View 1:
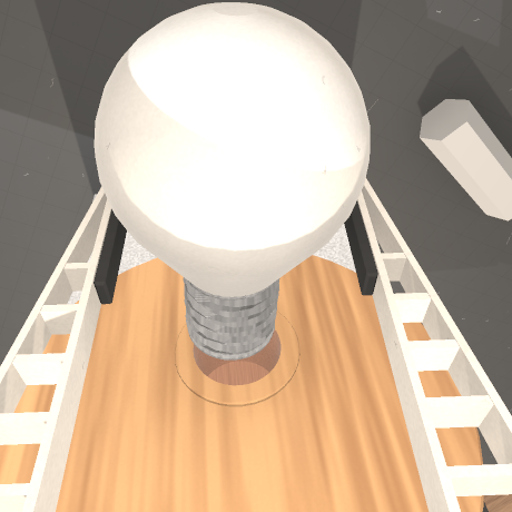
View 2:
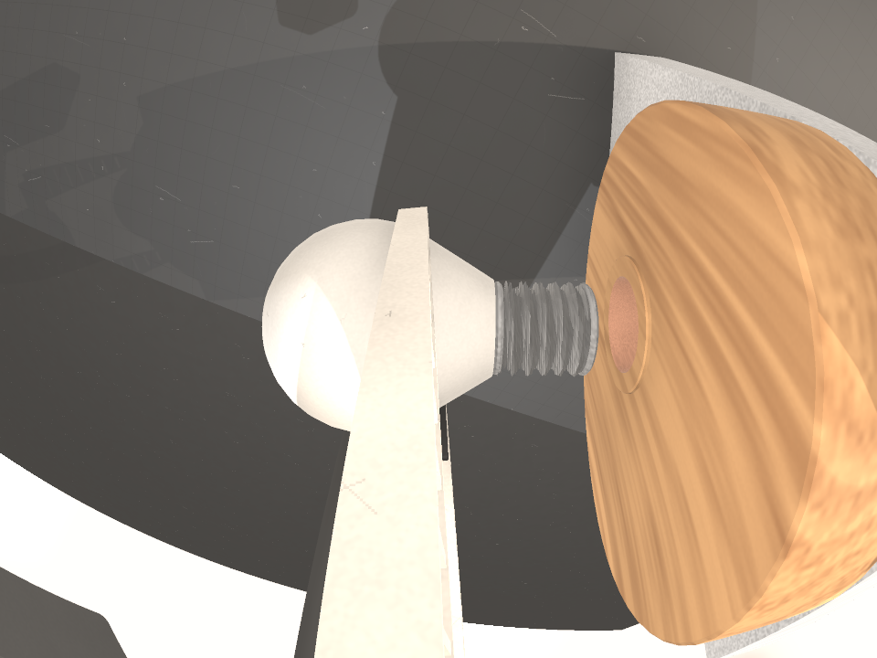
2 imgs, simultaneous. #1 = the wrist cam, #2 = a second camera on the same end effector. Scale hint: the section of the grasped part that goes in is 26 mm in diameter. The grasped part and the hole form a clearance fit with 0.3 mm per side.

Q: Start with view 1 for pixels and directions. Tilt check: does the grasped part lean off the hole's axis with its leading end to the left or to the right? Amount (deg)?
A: 3° left
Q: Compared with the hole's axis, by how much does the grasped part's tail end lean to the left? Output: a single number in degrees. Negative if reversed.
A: -3
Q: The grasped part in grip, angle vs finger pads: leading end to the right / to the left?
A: Left
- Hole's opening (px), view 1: [237, 346]
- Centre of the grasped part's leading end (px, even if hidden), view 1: [231, 325]
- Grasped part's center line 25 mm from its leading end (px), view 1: [232, 262]
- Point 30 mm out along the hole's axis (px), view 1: [233, 276]
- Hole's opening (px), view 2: [621, 324]
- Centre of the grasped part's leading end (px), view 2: [586, 329]
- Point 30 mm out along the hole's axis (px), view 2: [515, 327]
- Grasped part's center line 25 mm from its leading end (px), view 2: [496, 328]
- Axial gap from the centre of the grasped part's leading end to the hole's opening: 10 mm
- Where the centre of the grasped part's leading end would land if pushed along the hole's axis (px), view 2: [621, 328]
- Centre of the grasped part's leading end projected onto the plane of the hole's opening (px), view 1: [232, 346]
